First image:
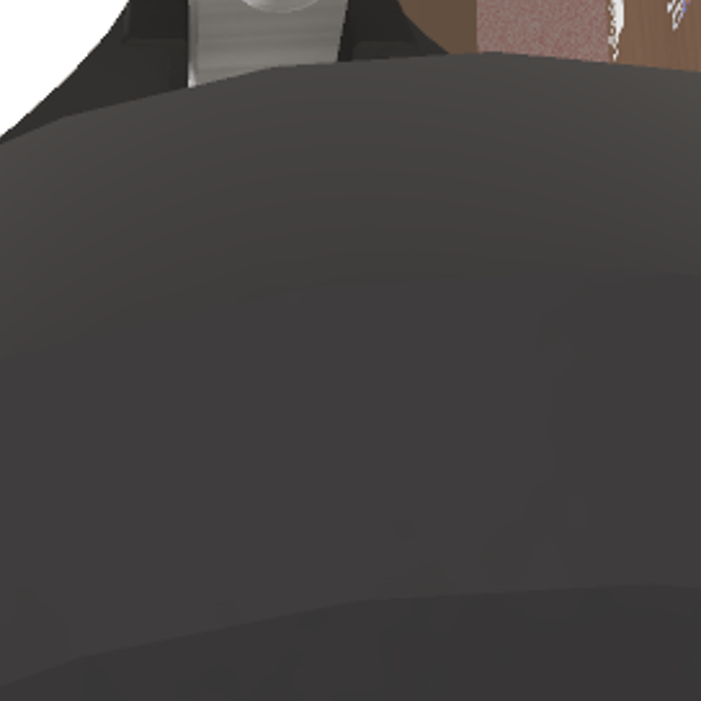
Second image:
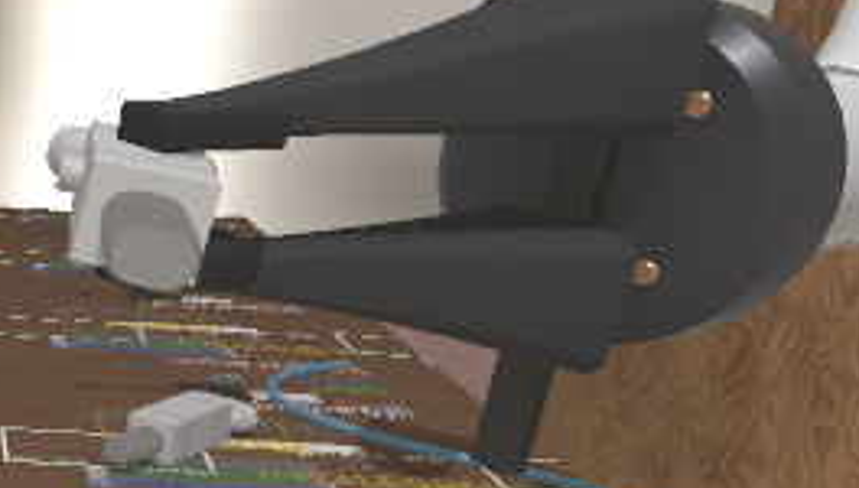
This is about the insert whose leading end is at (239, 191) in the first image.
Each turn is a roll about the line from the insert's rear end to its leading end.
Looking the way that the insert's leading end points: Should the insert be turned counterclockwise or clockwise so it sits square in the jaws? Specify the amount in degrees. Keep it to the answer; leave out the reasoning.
5 degrees clockwise
